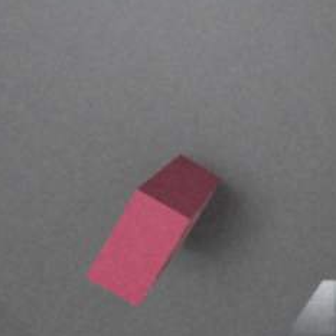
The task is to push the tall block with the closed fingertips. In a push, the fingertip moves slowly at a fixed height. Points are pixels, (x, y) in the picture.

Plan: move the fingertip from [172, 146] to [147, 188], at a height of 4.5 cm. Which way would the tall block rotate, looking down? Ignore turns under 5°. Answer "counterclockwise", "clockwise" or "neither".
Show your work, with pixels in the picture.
In the picture, it goes mostly down.
The center of mass is at [161, 222]. Projected to the push's height, it's at [157, 227].
The push's line passes left of the center of mass.
Pushing down, left of the center of mass, turns it counterclockwise.
Answer: counterclockwise
